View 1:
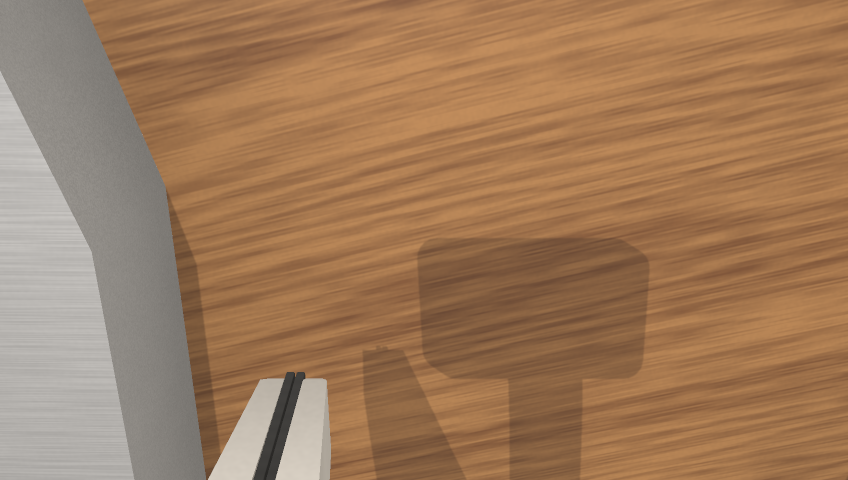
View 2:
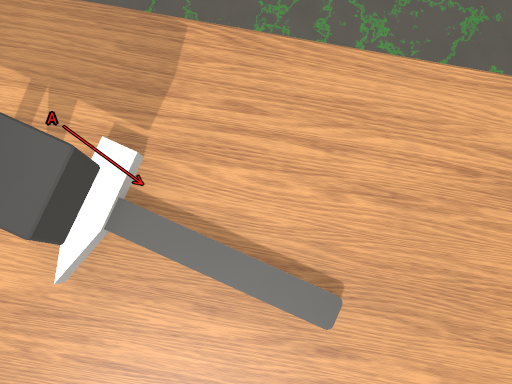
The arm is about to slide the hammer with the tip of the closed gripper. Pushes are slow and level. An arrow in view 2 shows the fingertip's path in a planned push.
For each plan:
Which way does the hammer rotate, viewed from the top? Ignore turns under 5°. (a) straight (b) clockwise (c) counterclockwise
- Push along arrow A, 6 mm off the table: b
